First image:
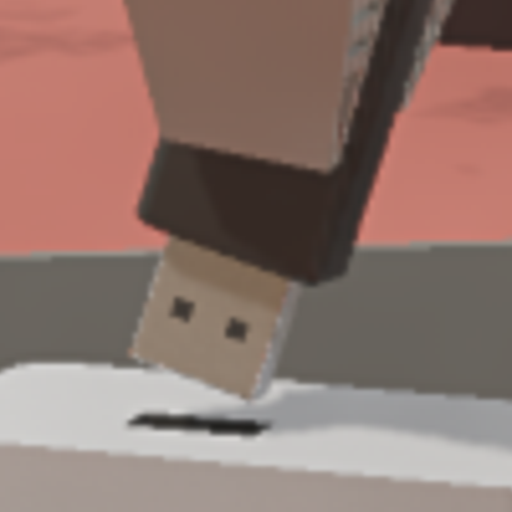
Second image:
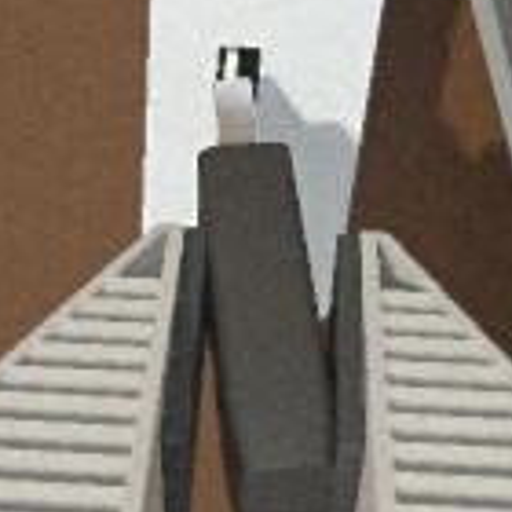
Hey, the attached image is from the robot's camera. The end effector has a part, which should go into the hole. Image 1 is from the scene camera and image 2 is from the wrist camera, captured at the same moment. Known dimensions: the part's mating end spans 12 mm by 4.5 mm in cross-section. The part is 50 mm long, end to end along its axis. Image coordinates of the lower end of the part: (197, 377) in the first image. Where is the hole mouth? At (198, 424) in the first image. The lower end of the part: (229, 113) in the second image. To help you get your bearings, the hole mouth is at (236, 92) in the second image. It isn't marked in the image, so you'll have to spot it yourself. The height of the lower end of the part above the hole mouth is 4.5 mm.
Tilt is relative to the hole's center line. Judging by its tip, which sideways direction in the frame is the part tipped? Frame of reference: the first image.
Left
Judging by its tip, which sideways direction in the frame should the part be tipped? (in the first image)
Right
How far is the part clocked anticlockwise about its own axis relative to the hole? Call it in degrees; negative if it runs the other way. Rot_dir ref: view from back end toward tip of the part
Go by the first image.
3
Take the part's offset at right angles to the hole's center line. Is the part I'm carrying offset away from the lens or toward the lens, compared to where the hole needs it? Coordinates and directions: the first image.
It's offset toward the lens.
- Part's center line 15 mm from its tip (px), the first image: (248, 218)
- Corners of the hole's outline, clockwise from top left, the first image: (121, 426), (143, 411), (276, 422), (254, 437)
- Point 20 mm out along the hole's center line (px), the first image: (194, 205)
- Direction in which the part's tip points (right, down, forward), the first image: [-0.30, 0.93, 0.20]
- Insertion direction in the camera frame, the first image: [0.01, 0.96, 0.26]
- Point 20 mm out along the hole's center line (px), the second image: (231, 185)
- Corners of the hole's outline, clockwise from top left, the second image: (218, 44), (262, 47), (253, 137), (211, 134)
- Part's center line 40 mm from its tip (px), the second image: (272, 410)
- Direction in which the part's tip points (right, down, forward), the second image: [-0.10, -0.80, 0.59]
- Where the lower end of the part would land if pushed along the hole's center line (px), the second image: (231, 93)
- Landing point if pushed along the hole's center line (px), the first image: (198, 426)
